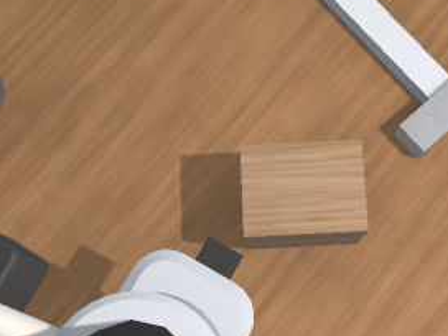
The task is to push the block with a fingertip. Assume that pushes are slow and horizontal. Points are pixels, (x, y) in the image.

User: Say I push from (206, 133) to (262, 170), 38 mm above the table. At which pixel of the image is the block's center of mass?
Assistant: (302, 197)

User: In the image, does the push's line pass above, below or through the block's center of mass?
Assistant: Through it

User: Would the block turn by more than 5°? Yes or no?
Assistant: No
